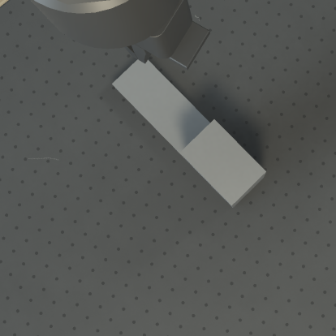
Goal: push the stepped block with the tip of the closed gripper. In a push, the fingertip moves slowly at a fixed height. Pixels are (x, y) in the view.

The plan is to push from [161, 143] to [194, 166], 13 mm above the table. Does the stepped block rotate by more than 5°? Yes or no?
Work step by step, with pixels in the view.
In the view, it goes mostly right.
The center of mass is at [211, 153].
The push's line passes below the center of mass.
Pushing right, below the center of mass, turns it counterclockwise.
Answer: Yes
